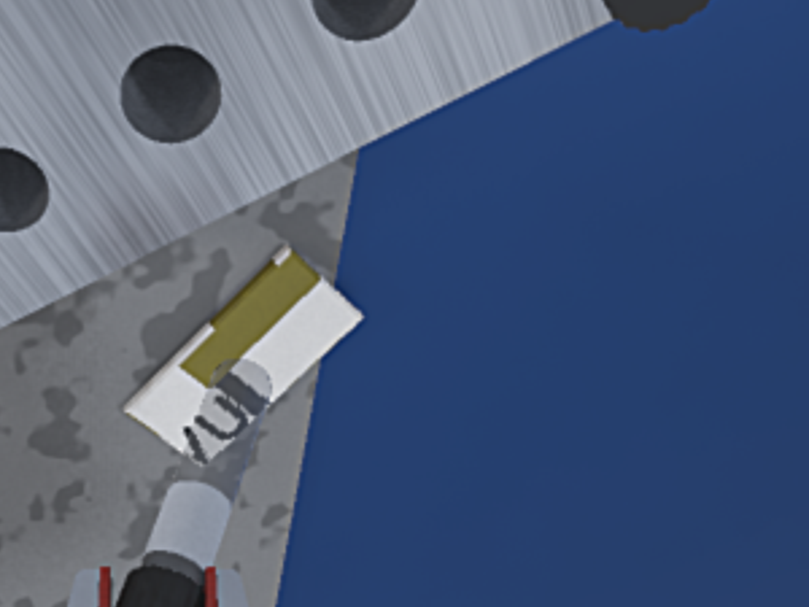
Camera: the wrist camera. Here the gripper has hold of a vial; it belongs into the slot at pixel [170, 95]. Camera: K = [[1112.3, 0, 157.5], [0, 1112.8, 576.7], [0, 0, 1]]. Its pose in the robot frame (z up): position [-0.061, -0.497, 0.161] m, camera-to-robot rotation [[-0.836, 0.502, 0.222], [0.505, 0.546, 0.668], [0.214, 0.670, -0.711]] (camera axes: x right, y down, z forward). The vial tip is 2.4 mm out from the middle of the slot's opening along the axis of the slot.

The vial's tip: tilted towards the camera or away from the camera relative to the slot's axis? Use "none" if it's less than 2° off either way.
towards
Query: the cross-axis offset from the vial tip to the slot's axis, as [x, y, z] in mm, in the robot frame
[-10.6, -40.1, 2.7]
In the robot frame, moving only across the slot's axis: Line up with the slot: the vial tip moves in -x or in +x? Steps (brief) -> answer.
Move right ≈ -7.6 mm, along [-0.87, 0.44, 0.22]
Move away from the camera ≈ -40.8 mm, along [0.42, 0.90, -0.11]
x: -7.6 × -0.87 + -40.8 × 0.42 = -10.5 mm
=> -x
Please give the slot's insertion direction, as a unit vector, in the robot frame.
[-0.25, 0.00, -0.97]
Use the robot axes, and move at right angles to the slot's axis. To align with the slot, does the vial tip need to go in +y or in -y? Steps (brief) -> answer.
Move right ≈ -7.6 mm, along [-0.87, 0.44, 0.22]
Move away from the camera ≈ -40.8 mm, along [0.42, 0.90, -0.11]
y: -7.6 × 0.44 + -40.8 × 0.9 = -40.1 mm
=> -y
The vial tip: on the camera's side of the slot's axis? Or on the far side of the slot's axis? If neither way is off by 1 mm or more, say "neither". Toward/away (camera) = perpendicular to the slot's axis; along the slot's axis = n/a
far side
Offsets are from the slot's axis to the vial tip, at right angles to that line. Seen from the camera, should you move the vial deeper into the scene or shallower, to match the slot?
Shallower
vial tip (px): (244, 377)
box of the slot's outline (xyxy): [119, 45, 221, 143]
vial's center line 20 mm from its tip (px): (203, 488)
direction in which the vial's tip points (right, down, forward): [0.31, -0.83, 0.47]
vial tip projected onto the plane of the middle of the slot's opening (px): (243, 366)
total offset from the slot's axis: 41.5 mm
